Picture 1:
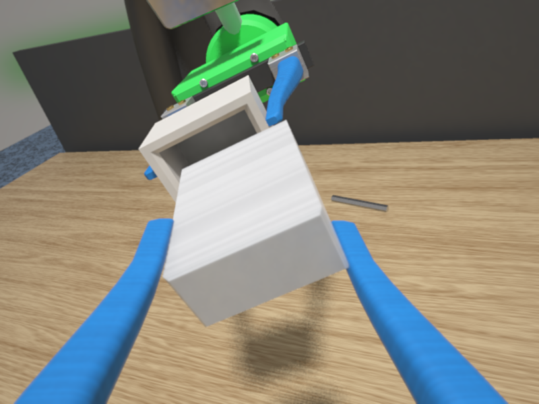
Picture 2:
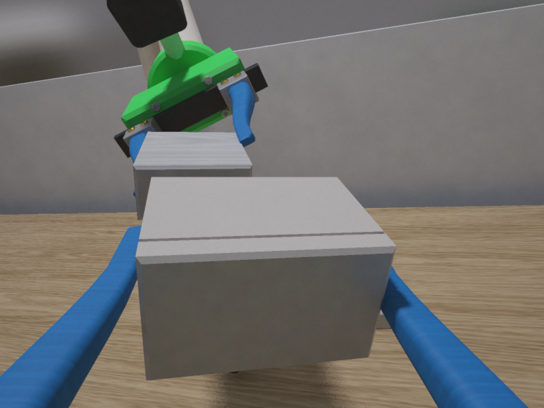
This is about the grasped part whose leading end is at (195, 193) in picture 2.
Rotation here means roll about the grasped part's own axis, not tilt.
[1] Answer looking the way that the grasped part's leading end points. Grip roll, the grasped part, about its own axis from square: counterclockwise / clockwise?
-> Counterclockwise
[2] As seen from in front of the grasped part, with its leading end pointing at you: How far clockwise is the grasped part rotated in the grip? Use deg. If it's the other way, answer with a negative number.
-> 28
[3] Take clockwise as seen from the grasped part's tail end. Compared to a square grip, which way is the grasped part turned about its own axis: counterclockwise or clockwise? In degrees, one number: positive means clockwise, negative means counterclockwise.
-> -28
